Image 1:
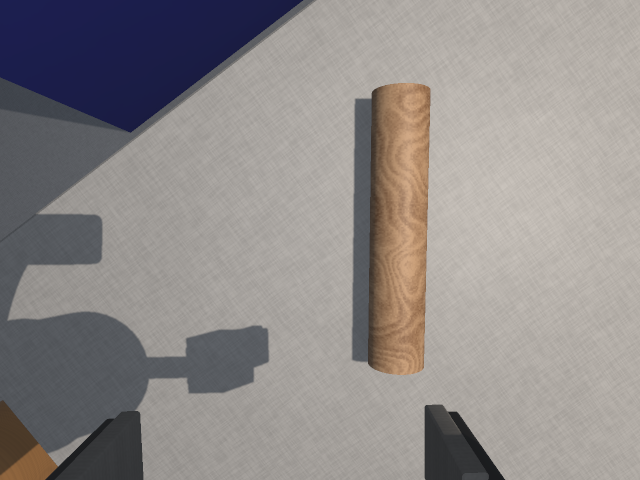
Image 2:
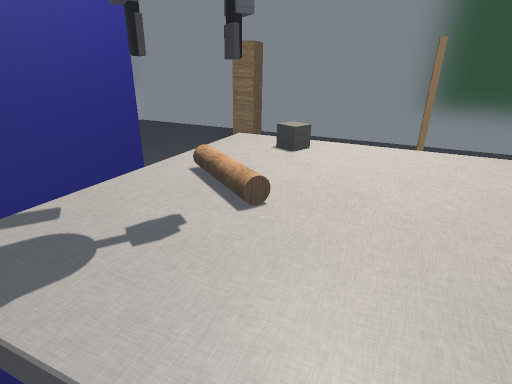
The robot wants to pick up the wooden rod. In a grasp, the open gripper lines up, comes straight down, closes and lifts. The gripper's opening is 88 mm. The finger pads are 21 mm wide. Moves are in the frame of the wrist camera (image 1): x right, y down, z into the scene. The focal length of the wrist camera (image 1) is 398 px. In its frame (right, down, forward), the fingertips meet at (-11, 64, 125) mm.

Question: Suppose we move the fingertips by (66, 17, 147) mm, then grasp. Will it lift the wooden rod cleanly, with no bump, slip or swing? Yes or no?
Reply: Yes

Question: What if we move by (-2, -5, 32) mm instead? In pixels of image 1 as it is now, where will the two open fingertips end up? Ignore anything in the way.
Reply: (173, 392) and (396, 387)

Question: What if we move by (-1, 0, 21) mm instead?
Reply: (164, 417) and (405, 412)
